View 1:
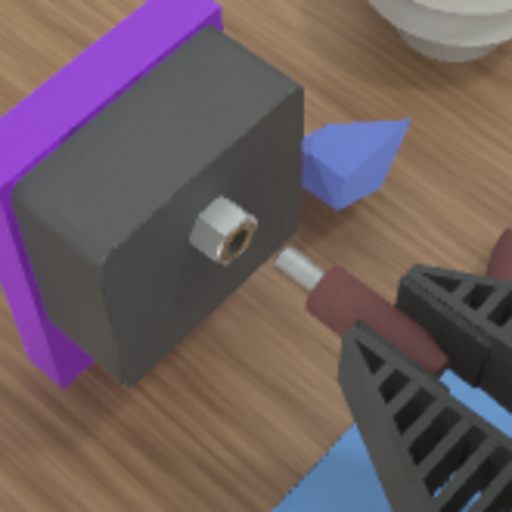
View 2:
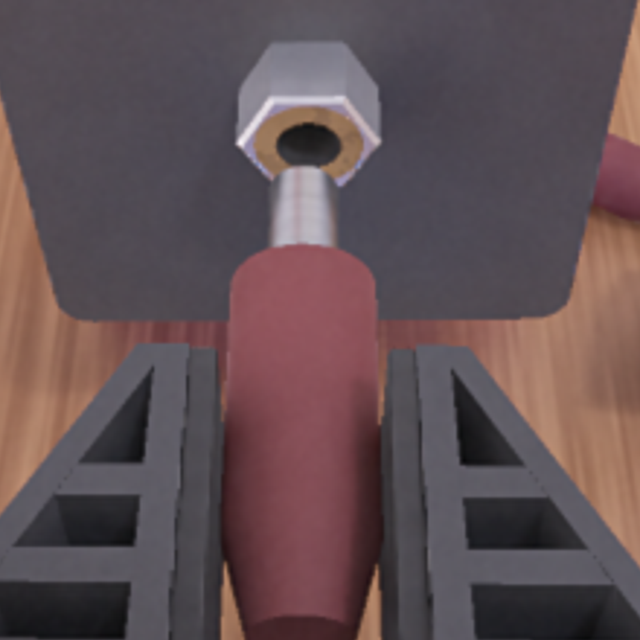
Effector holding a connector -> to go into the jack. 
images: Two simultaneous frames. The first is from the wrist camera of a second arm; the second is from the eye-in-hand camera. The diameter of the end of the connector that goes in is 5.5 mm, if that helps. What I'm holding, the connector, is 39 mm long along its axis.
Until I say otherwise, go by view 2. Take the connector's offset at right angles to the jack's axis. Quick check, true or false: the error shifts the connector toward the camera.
True

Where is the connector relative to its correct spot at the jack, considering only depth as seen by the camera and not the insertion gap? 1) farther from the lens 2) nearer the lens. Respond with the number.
2

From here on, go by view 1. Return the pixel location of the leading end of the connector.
(280, 255)

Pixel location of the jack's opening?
(237, 241)

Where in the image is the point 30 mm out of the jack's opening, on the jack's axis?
(351, 329)

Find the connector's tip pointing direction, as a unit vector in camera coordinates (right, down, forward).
[-0.72, -0.57, 0.39]

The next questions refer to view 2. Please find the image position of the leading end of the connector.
(303, 183)

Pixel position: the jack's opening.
(308, 146)

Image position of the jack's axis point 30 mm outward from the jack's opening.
(307, 427)

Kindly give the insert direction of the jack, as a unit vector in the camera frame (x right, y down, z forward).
[0.00, -0.80, 0.60]

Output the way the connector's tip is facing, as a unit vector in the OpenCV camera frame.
[0.00, -0.80, 0.60]

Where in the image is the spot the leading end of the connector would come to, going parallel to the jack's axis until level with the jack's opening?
(304, 81)

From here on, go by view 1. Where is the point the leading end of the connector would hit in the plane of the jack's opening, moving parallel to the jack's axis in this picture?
(235, 221)
